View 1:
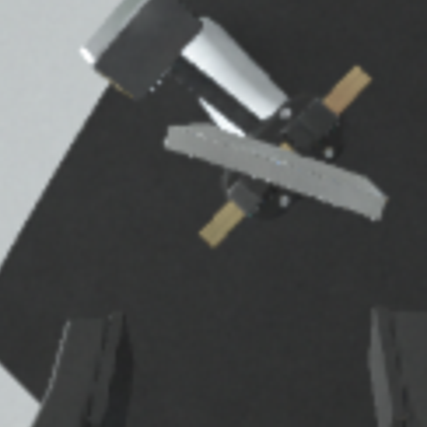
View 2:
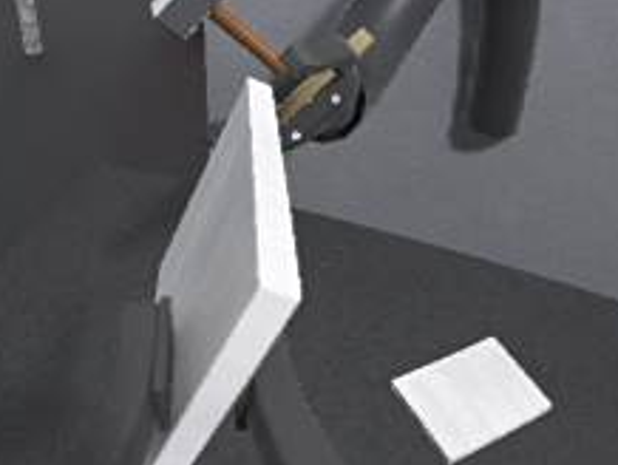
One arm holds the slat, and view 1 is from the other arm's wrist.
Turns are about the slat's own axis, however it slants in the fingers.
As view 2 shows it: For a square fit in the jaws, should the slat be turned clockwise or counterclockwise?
counterclockwise
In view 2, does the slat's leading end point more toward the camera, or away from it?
away
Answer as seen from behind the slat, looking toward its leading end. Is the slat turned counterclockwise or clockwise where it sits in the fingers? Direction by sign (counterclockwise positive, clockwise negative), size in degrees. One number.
-24
